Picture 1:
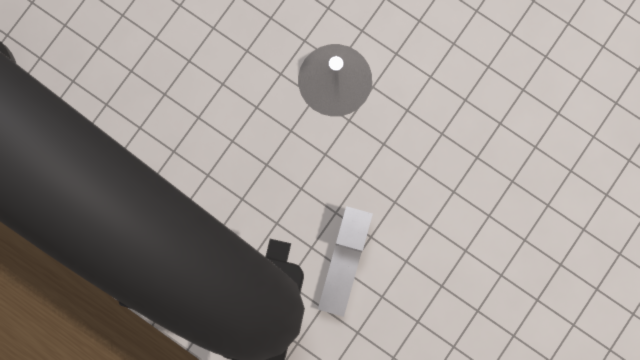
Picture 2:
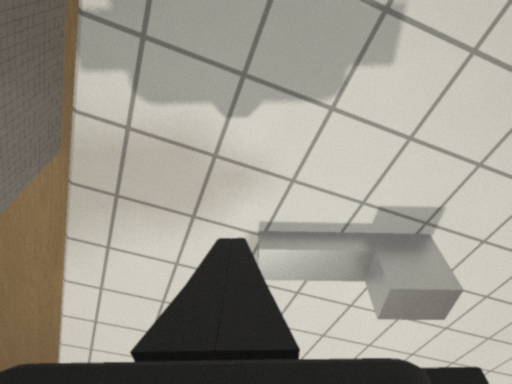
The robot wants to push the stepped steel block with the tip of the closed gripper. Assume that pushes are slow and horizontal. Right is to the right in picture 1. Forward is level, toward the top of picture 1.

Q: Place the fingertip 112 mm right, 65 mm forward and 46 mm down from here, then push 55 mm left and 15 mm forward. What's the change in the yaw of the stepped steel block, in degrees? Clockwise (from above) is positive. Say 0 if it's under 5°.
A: -42
